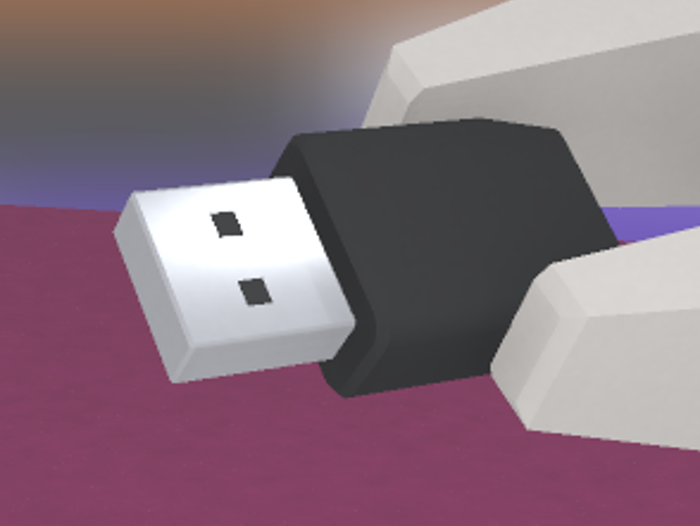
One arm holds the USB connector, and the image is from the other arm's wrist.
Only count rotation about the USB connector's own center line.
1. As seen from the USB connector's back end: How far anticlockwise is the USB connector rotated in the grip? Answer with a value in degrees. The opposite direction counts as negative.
+12
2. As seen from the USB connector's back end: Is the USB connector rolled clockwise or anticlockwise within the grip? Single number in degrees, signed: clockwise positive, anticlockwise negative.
-12
